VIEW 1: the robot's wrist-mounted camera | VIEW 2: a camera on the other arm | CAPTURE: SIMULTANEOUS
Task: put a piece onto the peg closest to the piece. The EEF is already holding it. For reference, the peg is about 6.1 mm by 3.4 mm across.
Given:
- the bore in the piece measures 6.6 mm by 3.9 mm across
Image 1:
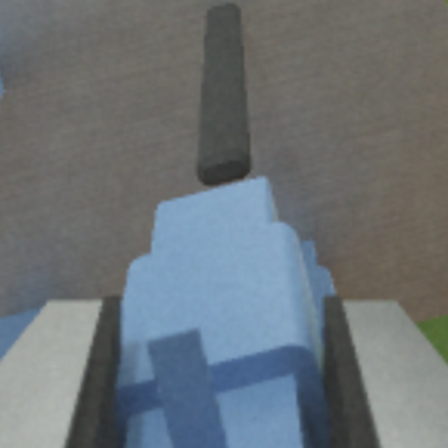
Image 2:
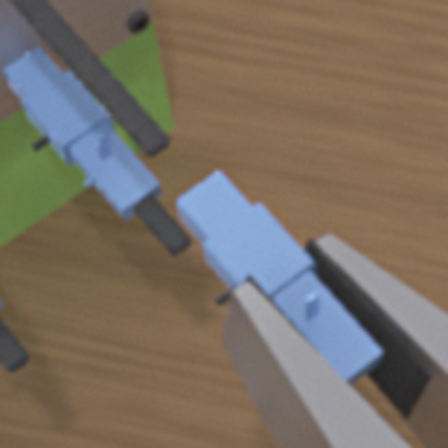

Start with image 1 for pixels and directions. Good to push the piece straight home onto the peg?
Yes. It's lined up and straight, so guide it straight on.
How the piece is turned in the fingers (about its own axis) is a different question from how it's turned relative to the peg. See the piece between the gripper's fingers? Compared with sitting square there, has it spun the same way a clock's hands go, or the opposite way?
It has spun the opposite way to a clock's hands, by 14°.
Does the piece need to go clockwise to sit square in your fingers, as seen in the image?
Yes
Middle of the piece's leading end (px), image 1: (222, 229)
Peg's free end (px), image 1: (223, 170)
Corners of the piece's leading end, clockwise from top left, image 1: (155, 202), (267, 174), (288, 257), (176, 285)
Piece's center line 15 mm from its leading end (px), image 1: (222, 325)
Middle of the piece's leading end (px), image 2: (199, 194)
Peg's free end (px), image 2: (160, 149)
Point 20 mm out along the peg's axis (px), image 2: (223, 219)
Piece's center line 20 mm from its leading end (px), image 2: (263, 266)
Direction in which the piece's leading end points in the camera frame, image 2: [-0.64, -0.72, 0.26]
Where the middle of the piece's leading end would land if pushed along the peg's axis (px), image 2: (159, 149)
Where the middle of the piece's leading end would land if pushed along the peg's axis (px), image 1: (222, 171)
